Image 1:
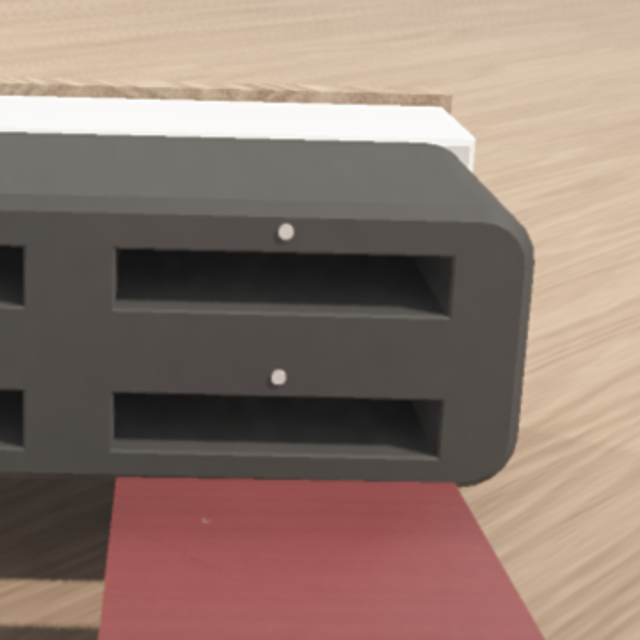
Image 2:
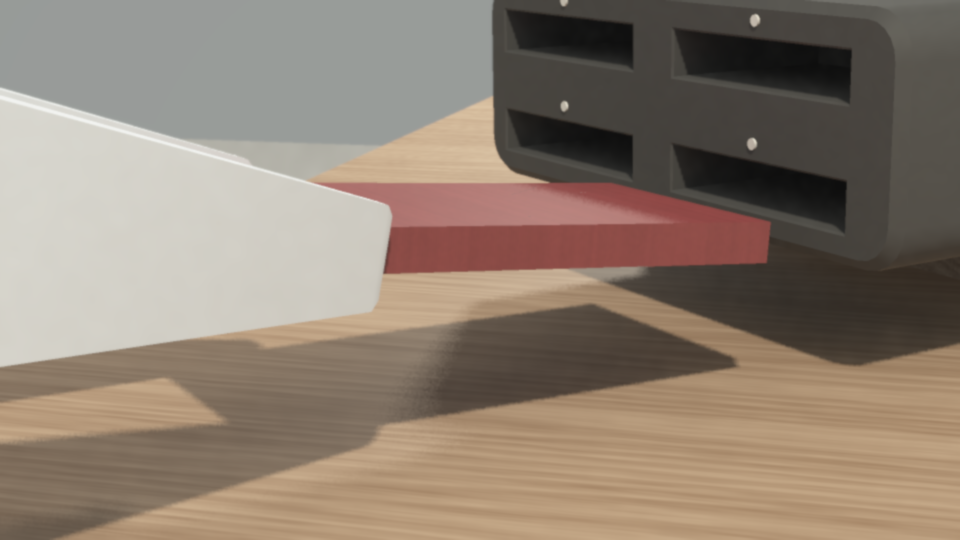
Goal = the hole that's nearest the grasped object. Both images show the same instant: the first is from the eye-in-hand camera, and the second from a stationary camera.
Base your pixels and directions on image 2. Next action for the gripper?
Tilt the grasped object's back end 6° down in the image, pivoting on its tip. Move the grasped object 4.3 mm up in the image and 1.0 mm towards the camera. Then guide it straight in.
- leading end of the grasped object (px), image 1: (284, 503)
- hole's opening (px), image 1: (275, 425)
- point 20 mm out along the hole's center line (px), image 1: (289, 492)
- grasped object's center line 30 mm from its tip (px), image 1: (307, 607)
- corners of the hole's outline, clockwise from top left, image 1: (112, 393), (441, 401), (437, 457), (111, 450)
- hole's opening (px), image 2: (751, 186)
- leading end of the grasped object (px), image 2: (685, 220)
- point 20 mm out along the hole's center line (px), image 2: (660, 198)
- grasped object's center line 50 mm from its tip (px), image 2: (431, 223)
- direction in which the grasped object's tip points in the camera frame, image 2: [0.86, -0.03, 0.50]
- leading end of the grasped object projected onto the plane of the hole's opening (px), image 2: (751, 210)
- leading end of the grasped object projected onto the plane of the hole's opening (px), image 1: (275, 453)

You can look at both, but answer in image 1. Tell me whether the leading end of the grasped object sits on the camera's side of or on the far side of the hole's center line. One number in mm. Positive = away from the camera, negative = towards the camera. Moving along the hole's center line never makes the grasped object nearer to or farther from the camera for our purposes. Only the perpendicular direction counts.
+4.3

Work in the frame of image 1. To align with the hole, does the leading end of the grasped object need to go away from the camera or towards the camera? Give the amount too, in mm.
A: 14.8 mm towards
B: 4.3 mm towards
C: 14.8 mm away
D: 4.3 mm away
B
